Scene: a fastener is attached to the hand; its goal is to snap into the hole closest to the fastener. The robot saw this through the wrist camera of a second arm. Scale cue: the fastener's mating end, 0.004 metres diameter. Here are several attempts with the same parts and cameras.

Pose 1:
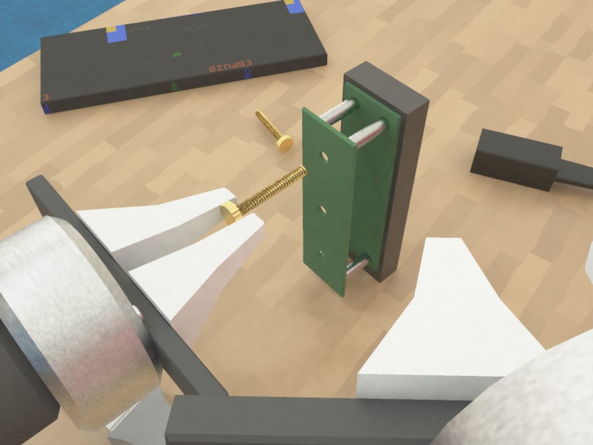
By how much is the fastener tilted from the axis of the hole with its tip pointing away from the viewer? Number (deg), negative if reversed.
0
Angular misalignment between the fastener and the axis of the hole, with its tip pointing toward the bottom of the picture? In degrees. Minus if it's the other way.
0
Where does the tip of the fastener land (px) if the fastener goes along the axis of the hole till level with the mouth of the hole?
(323, 157)

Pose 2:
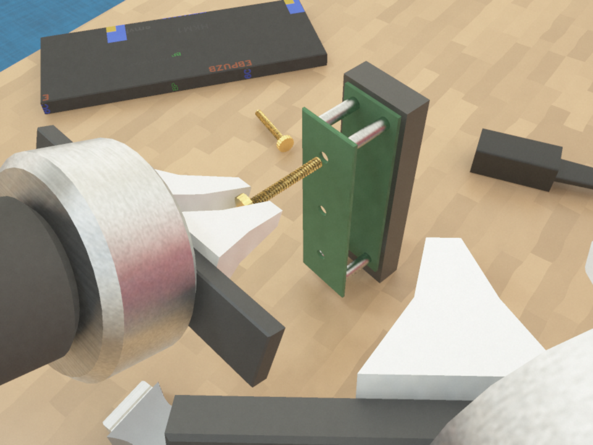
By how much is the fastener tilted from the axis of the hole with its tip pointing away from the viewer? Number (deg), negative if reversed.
-5
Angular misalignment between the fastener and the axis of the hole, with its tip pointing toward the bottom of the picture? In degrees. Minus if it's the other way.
0
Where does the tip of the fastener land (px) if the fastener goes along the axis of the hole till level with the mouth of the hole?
(327, 156)

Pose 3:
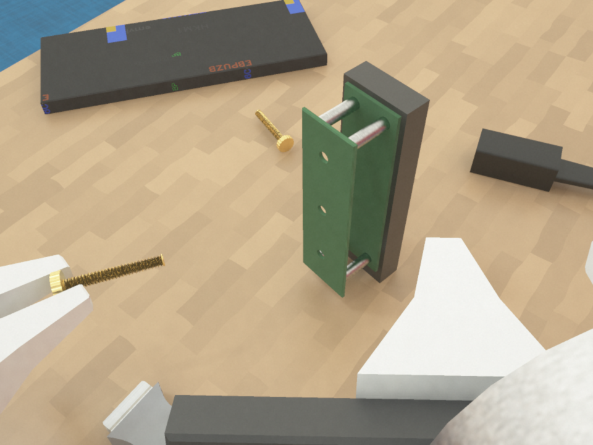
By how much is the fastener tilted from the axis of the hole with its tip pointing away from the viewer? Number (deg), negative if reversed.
-15
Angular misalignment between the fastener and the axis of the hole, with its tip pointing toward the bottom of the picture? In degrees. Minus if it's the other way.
18
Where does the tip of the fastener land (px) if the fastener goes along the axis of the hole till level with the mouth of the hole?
(323, 157)

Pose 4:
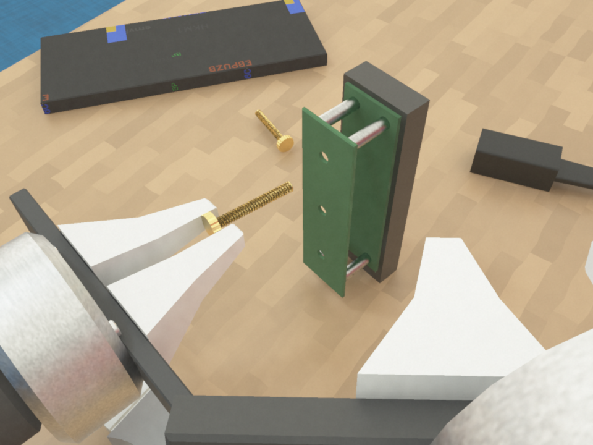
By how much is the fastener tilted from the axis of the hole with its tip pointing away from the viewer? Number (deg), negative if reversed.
-4
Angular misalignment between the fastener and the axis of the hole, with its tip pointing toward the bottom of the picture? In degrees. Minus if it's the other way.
5
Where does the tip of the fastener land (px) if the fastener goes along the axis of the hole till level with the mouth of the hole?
(323, 165)

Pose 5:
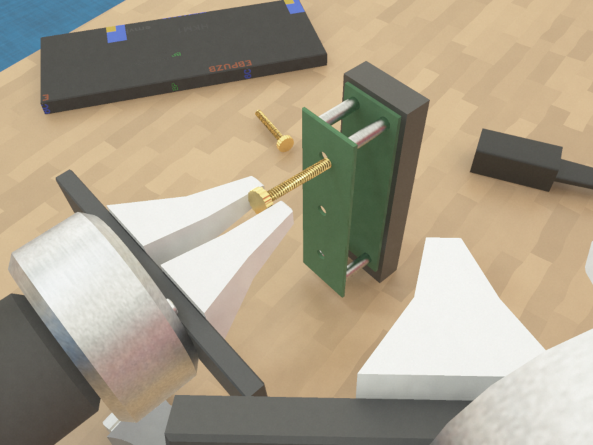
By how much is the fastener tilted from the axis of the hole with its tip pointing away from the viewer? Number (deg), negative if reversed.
6
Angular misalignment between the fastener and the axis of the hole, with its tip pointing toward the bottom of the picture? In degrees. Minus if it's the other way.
2
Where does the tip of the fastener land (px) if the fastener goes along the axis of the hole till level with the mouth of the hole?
(329, 161)

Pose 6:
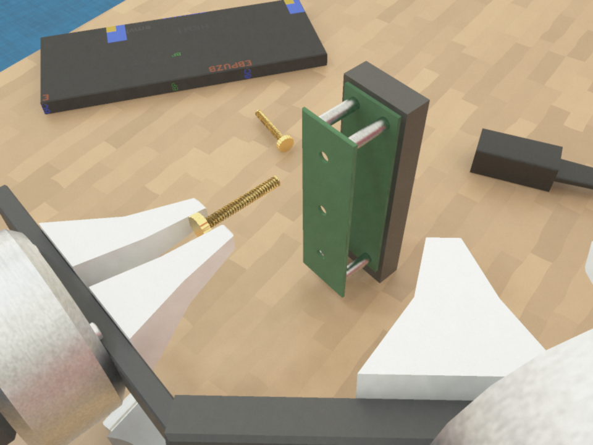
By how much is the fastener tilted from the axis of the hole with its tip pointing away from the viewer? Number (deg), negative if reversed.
-1
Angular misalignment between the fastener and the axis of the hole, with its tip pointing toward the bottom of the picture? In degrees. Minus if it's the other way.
1
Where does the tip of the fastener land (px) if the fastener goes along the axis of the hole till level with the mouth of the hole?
(321, 152)

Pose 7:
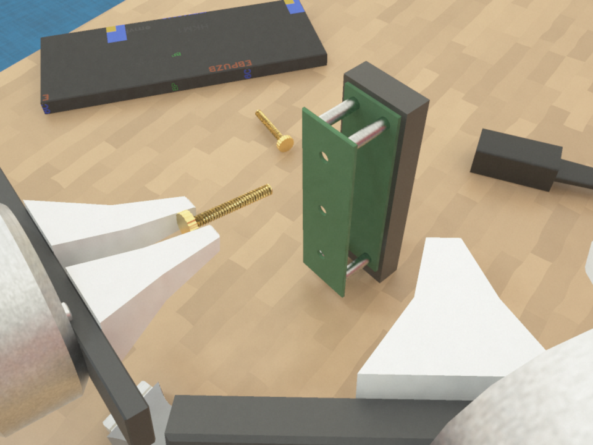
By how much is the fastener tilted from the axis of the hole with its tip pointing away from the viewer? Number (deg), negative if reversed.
3
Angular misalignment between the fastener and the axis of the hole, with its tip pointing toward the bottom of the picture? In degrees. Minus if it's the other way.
7
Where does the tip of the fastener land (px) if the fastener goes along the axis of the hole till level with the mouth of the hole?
(323, 154)
